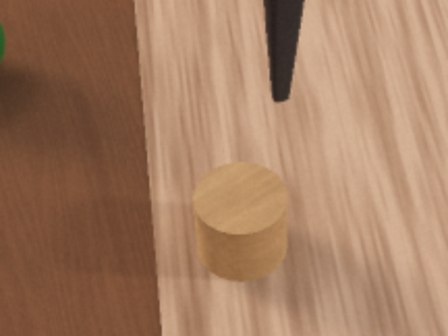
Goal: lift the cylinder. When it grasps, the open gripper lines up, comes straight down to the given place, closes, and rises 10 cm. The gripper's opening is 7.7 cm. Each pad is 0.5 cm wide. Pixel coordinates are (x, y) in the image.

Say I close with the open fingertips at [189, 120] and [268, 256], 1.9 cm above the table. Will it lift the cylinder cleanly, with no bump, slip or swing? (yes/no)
yes
